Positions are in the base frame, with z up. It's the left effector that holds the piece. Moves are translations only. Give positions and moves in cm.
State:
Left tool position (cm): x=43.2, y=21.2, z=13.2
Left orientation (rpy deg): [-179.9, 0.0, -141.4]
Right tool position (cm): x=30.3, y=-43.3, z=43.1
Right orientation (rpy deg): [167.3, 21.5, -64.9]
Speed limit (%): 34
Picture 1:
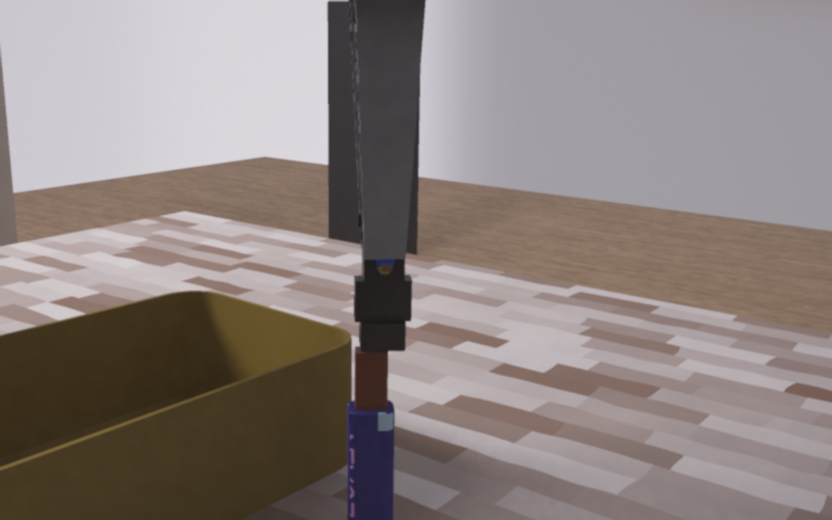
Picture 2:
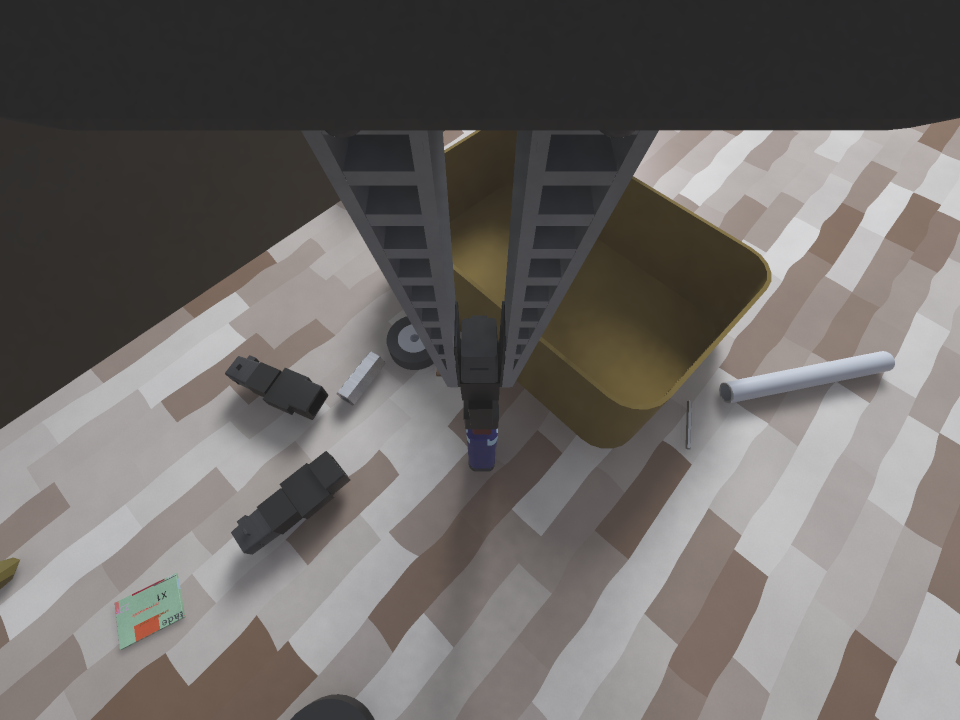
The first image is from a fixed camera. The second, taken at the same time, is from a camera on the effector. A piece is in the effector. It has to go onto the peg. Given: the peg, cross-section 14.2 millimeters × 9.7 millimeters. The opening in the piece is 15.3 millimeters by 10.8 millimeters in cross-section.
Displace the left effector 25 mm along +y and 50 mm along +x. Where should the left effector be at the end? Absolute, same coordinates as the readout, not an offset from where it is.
x=48.2, y=23.7, z=13.2
